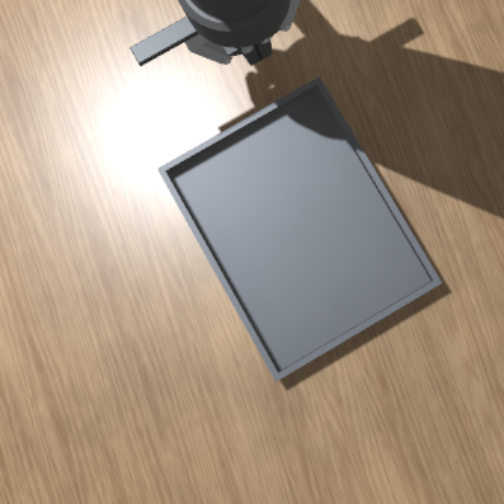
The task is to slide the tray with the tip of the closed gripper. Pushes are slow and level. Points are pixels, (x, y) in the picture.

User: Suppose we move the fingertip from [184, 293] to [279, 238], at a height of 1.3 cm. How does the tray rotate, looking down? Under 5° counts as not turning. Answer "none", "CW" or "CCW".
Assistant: none

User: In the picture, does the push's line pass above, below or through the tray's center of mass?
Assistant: Through it

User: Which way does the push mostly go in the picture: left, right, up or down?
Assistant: right
